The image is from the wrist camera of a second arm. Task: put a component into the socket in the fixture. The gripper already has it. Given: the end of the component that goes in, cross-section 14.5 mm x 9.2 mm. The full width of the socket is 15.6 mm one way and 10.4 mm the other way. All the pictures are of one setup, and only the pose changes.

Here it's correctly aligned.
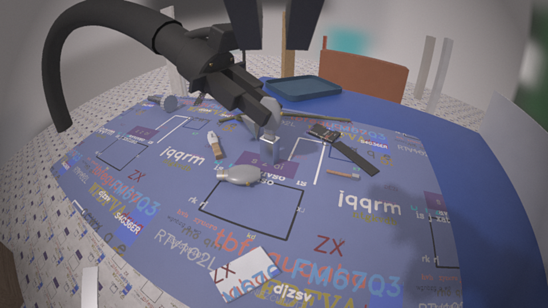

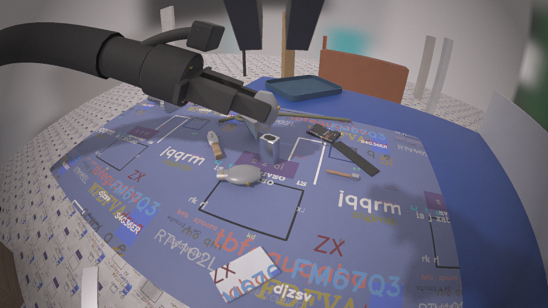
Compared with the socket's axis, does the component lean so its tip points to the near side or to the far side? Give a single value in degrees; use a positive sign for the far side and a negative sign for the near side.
4
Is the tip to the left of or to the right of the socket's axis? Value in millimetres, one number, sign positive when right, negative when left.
-6.4
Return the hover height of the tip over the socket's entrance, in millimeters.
8.5 mm
